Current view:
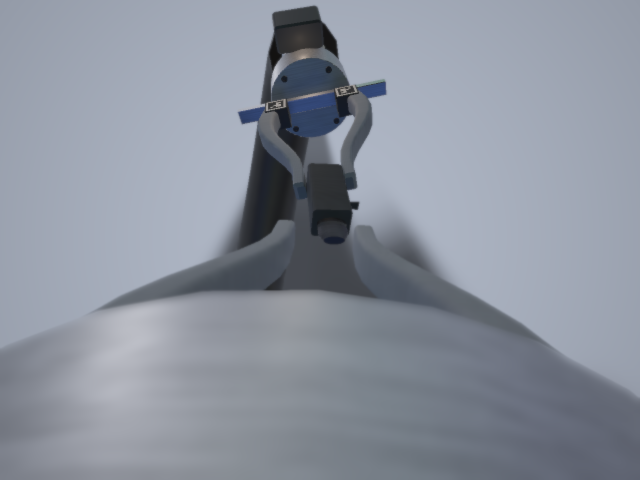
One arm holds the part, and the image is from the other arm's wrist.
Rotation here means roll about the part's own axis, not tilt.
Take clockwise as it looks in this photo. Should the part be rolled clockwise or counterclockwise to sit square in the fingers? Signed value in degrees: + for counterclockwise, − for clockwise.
15.2
